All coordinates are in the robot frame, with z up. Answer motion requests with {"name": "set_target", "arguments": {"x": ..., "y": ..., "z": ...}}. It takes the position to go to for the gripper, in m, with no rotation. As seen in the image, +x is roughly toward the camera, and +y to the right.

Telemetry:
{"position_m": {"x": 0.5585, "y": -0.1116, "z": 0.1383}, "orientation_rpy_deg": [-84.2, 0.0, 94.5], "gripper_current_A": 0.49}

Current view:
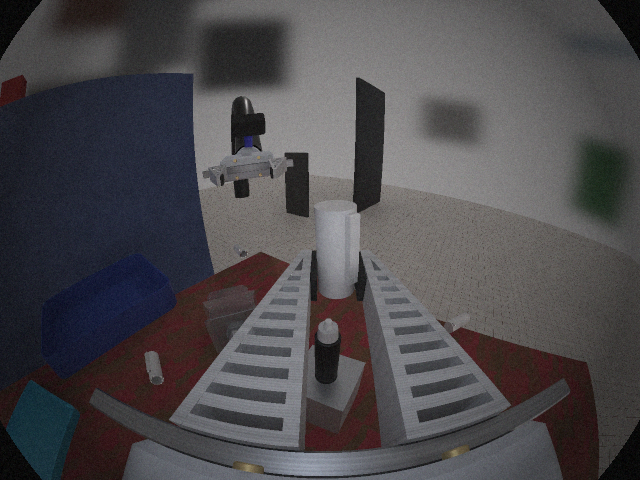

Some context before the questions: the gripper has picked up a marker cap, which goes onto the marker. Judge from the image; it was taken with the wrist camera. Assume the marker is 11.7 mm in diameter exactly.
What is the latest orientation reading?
[-84.2, 0.0, 94.5]
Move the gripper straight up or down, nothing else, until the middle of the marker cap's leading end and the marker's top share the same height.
{"name": "set_target", "arguments": {"x": 0.5585, "y": -0.1116, "z": 0.1092}}
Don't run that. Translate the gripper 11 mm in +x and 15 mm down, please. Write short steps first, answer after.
Now at {"x": 0.5585, "y": -0.1116, "z": 0.1383}
Move by {"x": 0.0110, "y": 0.0000, "z": -0.0150}
x: 0.5585 + 0.0110 = 0.5695
y: -0.1116 + 0.0000 = -0.1116
z: 0.1383 - 0.0150 = 0.1233
Answer: {"name": "set_target", "arguments": {"x": 0.5695, "y": -0.1116, "z": 0.1233}}
